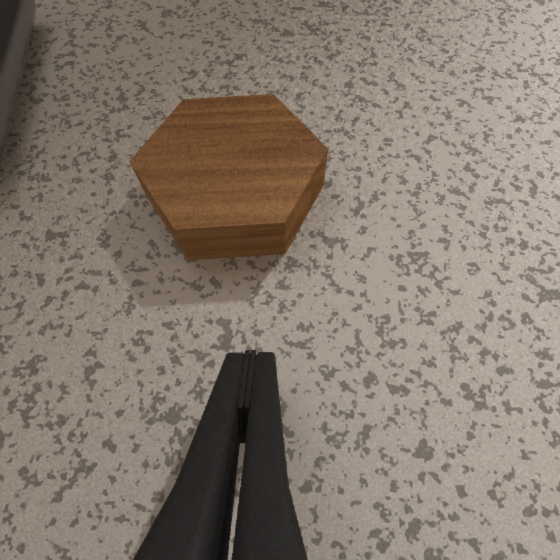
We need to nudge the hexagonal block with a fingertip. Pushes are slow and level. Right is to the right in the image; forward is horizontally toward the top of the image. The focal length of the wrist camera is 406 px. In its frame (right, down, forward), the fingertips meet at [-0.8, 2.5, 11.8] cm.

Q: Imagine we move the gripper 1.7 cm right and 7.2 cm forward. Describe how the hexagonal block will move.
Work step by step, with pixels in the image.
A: The push goes from [251, 366] to [303, 175].
In the image, it goes mostly up.
The center of mass is at [232, 174]. Projected to the push's height, it's at [231, 167].
The push's line passes right of the center of mass.
Pushing up, right of the center of mass, turns it counterclockwise.
Answer: It slides, and turns counterclockwise by about 30° (seen from above).
